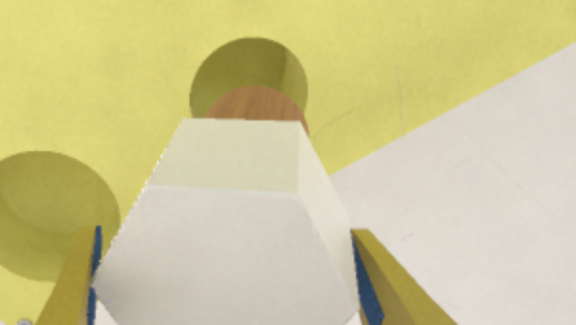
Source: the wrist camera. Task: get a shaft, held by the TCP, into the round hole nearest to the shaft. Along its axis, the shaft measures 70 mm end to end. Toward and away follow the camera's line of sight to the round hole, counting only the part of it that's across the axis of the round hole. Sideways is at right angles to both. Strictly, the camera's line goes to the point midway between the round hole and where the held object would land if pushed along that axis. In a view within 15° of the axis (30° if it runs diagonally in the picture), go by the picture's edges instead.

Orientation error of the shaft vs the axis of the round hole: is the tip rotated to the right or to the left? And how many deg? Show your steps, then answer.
Tip at (253, 140)
50 mm back along its center line: (231, 236)
If it were straight, that would be at (292, 241)
The difference has a component of 54.0 px to the left
At about 5.66 px/mm, that's 54.0 / 5.66 = 9.5 mm
Its back end leans asin(9.5 / 50) = 11° that way, so its tip points to the right
So: right, 11 degrees

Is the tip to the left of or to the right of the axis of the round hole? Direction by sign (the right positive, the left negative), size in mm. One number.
-2.9

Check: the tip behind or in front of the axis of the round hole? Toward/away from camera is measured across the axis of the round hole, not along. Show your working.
Tip at (253, 140), round hole at (248, 98)
Gap along the axis ≈ 13.6 mm
Pushed straight in, it lands at (246, 121)
Its miss has a component of 20.2 px away from the viewer
Scale that way ≈ 3.6 px/mm
Offset = 20.2 / 3.6 = 5.6 mm
So: behind

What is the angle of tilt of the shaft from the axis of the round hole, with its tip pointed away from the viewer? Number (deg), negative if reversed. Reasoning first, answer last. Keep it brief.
Tip at (253, 140)
50 mm back along its center line: (231, 236)
If it were straight, that would be at (292, 241)
The difference has a component of 23.8 px toward the viewer
At about 4.79 px/mm, that's 23.8 / 4.79 = 5.0 mm
Its back end leans asin(5.0 / 50) = 6° that way, so its tip points away from the viewer
So: +6
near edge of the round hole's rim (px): (226, 43)
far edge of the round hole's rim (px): (269, 148)
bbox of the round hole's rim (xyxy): [189, 37, 308, 153]
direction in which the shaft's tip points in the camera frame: [0.20, -0.50, 0.84]
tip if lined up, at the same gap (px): (256, 115)
